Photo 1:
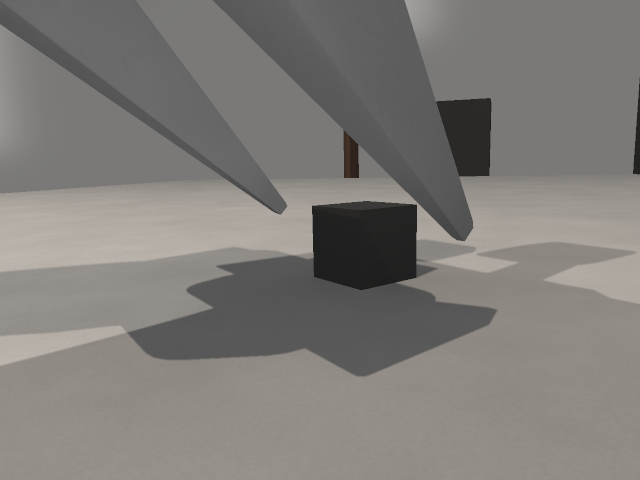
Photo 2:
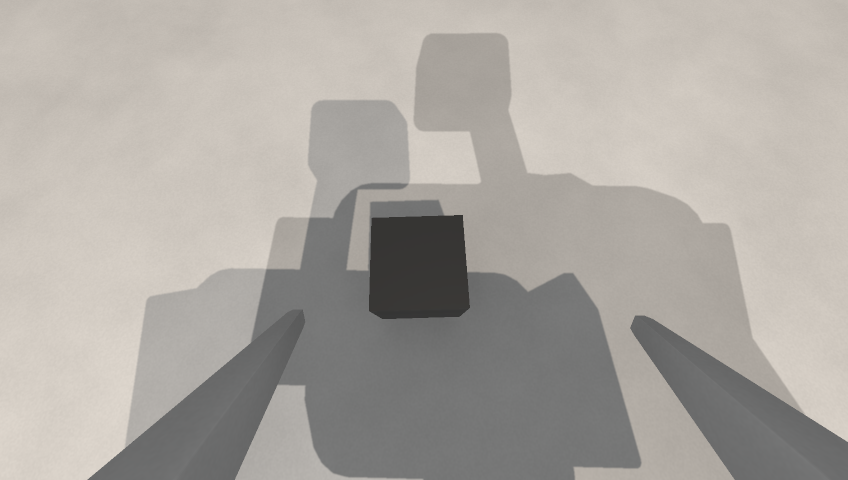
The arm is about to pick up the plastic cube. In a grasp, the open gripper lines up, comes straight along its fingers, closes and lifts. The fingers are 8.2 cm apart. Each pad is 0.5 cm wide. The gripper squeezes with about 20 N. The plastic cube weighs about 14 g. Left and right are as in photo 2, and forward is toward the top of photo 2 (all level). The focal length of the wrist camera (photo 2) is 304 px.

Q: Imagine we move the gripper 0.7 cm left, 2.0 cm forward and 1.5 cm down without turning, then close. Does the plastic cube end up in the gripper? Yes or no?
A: Yes

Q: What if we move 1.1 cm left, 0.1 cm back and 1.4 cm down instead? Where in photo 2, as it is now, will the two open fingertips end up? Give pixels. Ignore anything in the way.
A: [284, 323] and [565, 328]
